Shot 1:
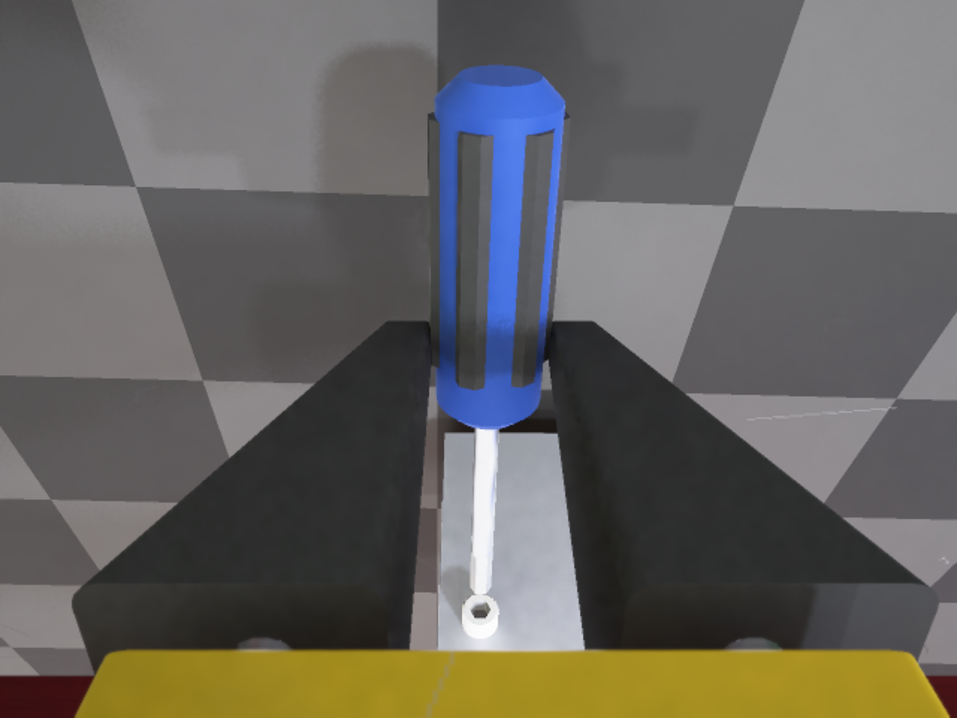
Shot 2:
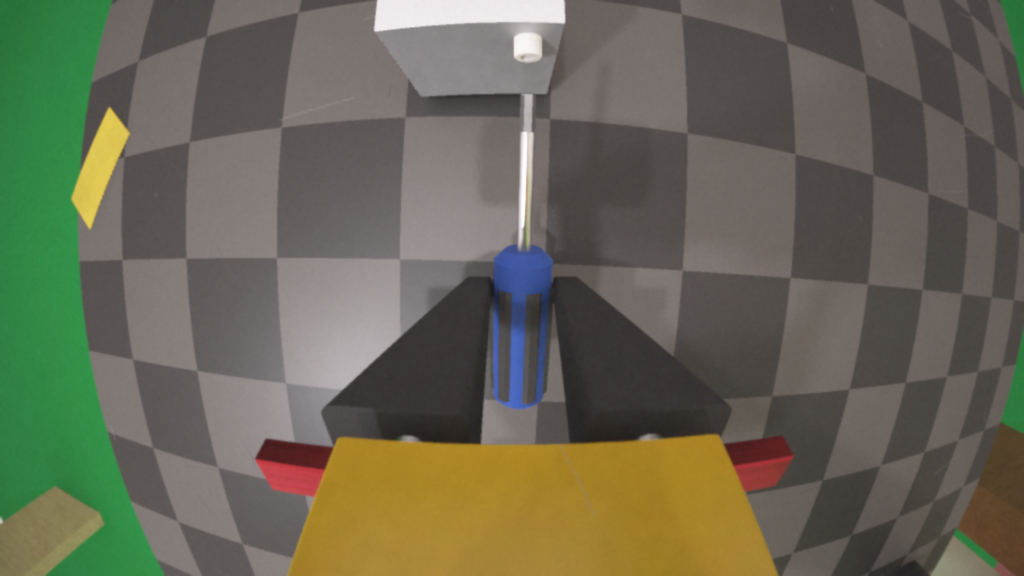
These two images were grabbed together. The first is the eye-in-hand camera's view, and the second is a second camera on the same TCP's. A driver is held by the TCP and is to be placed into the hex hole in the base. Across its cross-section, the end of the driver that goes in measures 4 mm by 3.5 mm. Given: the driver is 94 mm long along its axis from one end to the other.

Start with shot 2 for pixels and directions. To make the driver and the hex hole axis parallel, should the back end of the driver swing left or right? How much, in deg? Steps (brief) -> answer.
Tip at (528, 94)
50 mm back along its center line: (522, 275)
If it were straight, that would be at (528, 287)
The difference has a component of 6.0 px left
At about 3.72 px/mm, that's 6.0 / 3.72 = 1.6 mm
Its back end leans asin(1.6 / 50) = 2° that way, so its tip points right
So: Right, 2°
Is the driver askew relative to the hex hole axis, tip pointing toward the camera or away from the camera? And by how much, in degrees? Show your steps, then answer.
If it were straight, the driver would be seen about 71° from end-on
It's seen about 87° from end-on
Its back end leans 87 - 71 = 16° away from the camera, so its tip points toward the camera
So: Toward, 16°
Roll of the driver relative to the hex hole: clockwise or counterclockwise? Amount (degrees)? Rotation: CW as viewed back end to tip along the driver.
0°
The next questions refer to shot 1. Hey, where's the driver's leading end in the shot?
(480, 587)
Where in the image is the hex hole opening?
(480, 609)
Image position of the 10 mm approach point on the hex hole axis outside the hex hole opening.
(480, 587)
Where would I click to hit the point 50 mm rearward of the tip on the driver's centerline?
(489, 369)
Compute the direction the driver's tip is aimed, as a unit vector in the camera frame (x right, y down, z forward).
[-0.02, 0.83, 0.55]
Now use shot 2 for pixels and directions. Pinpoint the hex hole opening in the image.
(528, 57)
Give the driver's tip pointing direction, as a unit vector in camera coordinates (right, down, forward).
[0.02, -0.91, -0.42]
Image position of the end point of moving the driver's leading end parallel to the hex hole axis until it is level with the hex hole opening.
(528, 57)
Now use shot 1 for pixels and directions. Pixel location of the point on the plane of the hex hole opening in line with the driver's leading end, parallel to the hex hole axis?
(480, 611)
